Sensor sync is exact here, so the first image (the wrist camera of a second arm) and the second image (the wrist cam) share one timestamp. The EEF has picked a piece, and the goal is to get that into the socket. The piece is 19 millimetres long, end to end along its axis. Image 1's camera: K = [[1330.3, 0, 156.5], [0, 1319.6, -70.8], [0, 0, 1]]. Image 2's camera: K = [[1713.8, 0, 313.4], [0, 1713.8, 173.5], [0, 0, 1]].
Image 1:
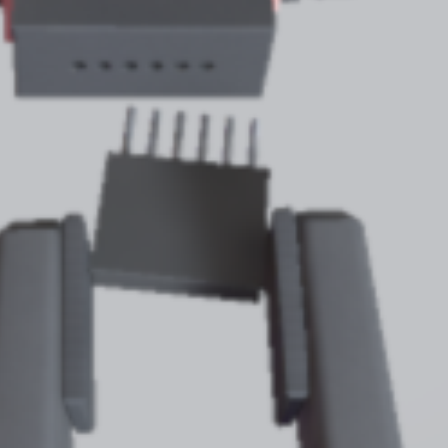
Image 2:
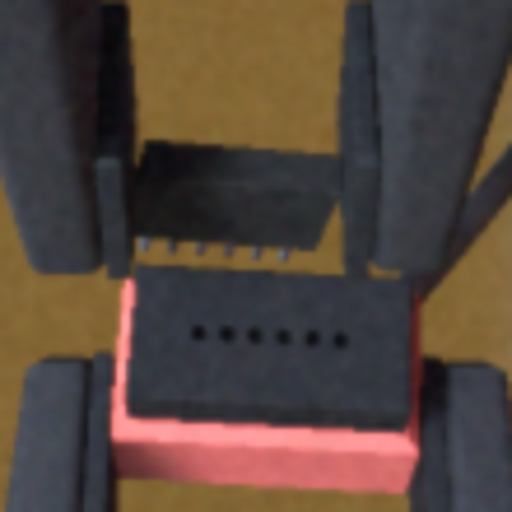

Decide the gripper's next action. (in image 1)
Swing the piece's tail end 8° right, pivoting on its leading end. Shift the piece 5.0 mm left and 7.7 mm toward the camera. Then push it straight in.
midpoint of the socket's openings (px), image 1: (142, 66)
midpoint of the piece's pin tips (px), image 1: (193, 115)
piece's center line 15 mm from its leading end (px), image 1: (179, 247)
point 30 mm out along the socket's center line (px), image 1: (149, 360)
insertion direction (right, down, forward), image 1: [-0.03, -0.77, 0.64]
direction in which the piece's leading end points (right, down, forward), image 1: [0.11, -0.76, 0.64]
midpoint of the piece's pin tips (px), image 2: (214, 252)
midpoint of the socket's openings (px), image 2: (271, 335)
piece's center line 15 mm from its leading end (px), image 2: (236, 186)
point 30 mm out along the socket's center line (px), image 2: (279, 201)
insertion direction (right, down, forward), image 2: [-0.04, 0.42, 0.91]
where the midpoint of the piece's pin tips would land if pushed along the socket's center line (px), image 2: (214, 256)
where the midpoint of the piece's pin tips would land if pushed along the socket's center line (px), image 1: (193, 106)
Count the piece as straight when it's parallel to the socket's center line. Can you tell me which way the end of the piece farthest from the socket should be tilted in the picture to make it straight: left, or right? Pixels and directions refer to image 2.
Left
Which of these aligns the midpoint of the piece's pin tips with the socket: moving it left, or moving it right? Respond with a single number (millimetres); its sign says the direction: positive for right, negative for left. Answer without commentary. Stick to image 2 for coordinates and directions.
5.2
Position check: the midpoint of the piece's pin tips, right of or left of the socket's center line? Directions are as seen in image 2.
left
